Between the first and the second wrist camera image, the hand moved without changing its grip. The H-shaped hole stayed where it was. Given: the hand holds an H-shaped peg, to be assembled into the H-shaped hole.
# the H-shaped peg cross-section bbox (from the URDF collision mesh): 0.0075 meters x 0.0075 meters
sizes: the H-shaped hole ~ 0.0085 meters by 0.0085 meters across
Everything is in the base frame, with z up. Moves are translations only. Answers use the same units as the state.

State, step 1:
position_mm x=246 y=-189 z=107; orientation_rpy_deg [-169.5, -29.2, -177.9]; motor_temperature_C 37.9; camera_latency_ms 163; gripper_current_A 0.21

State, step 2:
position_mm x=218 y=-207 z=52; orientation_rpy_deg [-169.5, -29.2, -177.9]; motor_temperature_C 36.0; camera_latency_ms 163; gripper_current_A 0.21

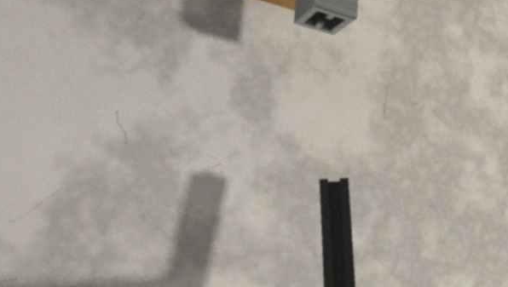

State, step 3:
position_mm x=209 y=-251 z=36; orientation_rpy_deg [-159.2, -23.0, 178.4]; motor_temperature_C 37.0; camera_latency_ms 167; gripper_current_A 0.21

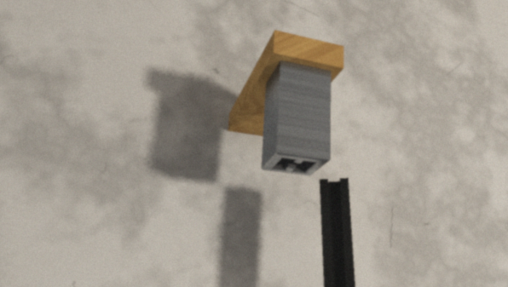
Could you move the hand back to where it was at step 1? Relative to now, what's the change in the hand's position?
x=37 y=62 z=71
